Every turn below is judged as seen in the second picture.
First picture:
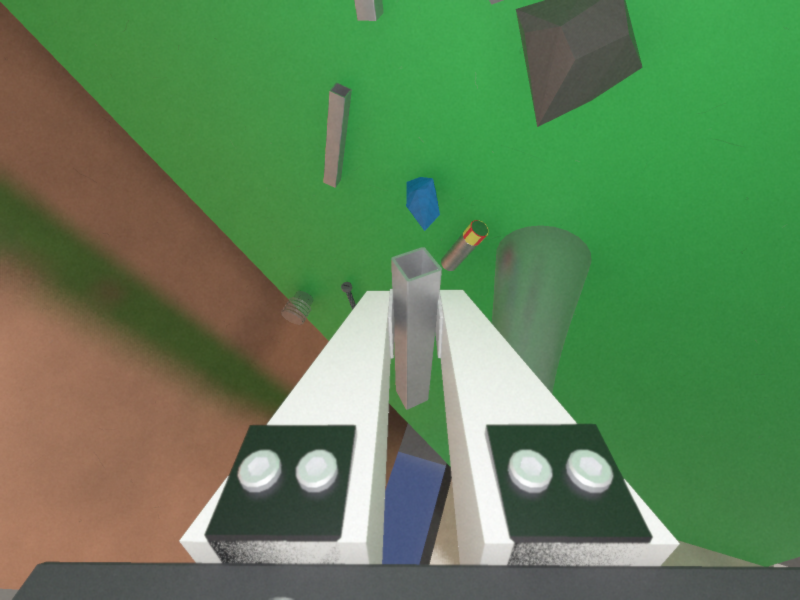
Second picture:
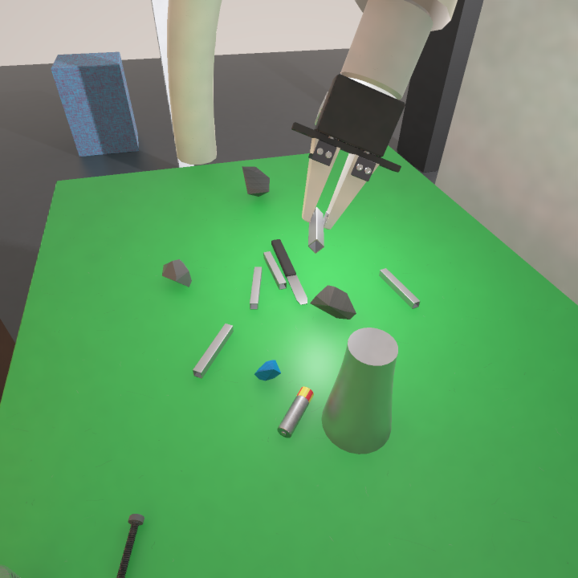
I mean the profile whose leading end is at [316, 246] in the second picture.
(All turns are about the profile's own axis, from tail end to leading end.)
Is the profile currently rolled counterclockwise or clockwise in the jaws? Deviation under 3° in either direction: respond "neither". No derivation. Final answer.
clockwise
